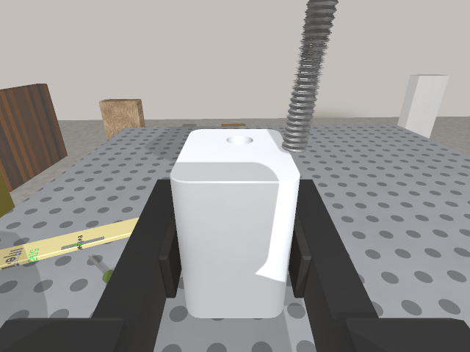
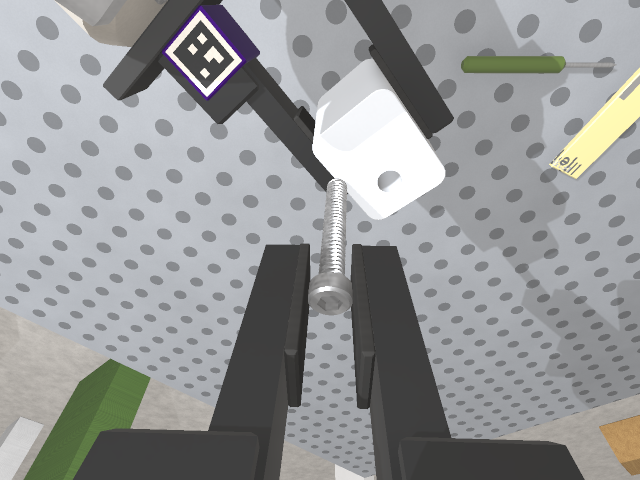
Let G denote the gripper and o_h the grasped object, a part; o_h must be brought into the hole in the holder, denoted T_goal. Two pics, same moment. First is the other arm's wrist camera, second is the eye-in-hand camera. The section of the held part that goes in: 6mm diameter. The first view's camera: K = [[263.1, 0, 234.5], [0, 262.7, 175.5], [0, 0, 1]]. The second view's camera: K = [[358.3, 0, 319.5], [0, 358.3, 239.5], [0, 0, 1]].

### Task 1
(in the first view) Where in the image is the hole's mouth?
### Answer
(239, 139)
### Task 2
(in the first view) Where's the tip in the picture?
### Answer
(293, 148)
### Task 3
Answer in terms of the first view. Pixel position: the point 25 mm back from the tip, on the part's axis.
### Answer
(317, 28)
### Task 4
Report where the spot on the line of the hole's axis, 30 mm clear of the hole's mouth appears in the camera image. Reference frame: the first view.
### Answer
(240, 7)
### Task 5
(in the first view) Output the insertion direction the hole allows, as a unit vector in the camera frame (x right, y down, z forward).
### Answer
[0.00, 0.89, 0.46]
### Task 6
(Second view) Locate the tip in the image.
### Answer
(337, 186)
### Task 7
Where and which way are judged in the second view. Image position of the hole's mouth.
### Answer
(389, 181)
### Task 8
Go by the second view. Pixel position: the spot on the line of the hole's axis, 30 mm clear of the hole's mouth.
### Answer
(406, 243)
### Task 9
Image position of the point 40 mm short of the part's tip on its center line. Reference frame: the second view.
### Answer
(330, 293)
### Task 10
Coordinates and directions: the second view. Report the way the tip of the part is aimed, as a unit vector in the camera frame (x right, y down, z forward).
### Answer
[0.07, -0.67, 0.74]
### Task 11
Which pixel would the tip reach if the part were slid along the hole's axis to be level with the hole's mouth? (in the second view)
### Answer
(337, 185)
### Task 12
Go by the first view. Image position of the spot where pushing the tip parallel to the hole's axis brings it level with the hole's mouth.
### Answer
(293, 152)
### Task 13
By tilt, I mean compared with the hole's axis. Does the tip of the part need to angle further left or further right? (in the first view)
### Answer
Further right
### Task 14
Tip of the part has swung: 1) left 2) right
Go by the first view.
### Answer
1
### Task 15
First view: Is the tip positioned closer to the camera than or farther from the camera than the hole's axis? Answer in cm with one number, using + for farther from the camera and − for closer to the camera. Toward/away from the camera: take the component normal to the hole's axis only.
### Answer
-0.71
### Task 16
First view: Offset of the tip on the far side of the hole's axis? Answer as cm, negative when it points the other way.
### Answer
-0.71
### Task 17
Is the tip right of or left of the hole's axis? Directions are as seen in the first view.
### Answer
Right
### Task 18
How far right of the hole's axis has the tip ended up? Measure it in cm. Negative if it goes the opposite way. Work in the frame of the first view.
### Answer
1.35
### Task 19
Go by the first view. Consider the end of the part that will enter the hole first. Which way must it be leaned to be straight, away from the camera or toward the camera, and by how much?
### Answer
Away from the camera, 4°
